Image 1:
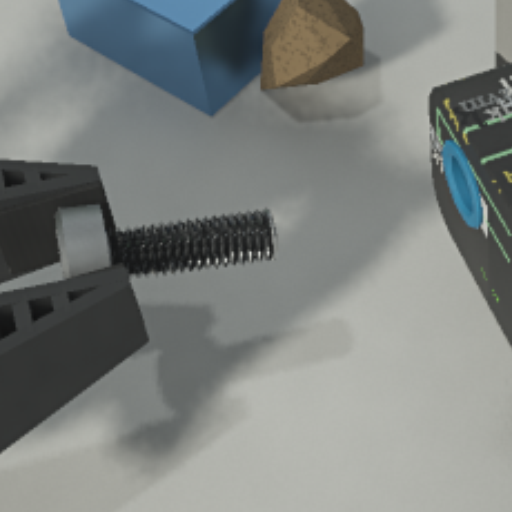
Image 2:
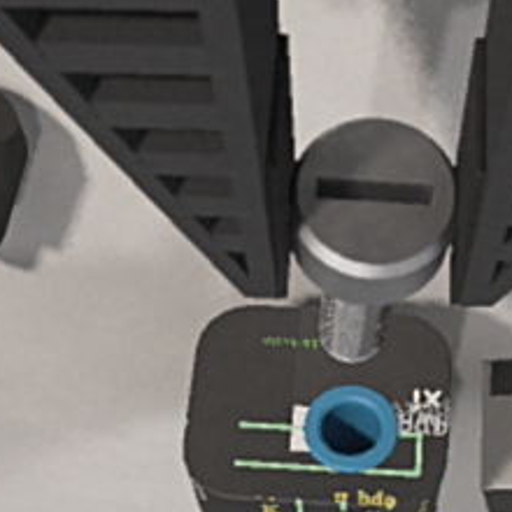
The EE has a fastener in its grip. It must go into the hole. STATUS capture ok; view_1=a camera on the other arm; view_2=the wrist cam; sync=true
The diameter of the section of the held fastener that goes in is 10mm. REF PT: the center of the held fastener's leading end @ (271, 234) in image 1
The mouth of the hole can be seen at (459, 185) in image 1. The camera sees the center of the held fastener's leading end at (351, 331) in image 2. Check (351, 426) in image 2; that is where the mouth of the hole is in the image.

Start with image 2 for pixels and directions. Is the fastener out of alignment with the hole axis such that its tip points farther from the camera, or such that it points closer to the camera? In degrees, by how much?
farther, 11°
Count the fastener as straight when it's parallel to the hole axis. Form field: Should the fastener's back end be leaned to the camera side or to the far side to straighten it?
The back end should be leaned 11° to the far side.
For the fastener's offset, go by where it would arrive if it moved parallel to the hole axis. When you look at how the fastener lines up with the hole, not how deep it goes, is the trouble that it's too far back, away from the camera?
No
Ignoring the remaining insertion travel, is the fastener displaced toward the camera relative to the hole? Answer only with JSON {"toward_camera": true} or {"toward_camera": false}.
{"toward_camera": true}
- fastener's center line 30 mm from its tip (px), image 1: (109, 255)
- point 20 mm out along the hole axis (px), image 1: (361, 218)
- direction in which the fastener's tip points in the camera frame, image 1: [0.95, -0.09, 0.31]
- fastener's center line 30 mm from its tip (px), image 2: (369, 231)
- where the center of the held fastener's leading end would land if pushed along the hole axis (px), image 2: (348, 445)
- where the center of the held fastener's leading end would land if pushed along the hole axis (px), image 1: (459, 172)
